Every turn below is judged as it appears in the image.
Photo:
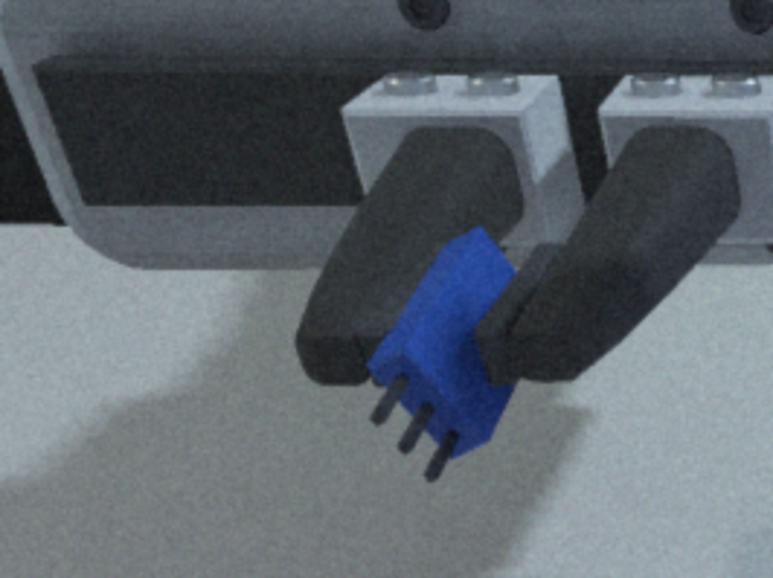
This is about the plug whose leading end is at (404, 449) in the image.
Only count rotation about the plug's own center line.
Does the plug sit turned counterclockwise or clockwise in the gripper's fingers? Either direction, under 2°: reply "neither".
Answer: Counterclockwise
